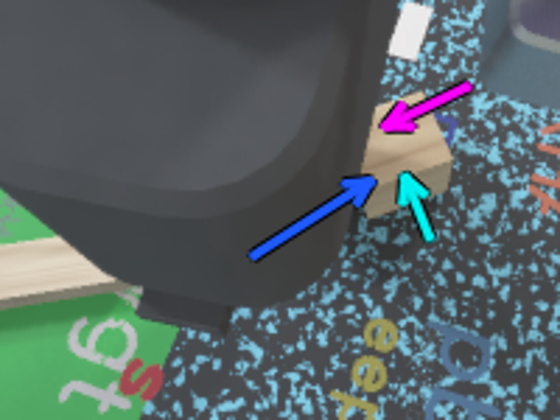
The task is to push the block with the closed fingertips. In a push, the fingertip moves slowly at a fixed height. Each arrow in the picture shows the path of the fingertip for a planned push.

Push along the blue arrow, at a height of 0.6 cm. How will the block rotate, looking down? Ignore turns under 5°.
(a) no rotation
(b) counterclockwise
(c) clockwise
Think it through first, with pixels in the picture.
The push goes from [253, 255] to [370, 181].
In the picture, it goes mostly right.
The center of mass is at [395, 156]. Projected to the push's height, it's at [395, 166].
The push's line passes through the center of mass.
Pushing right, through the center of mass, slides it with almost no turn.
Answer: a
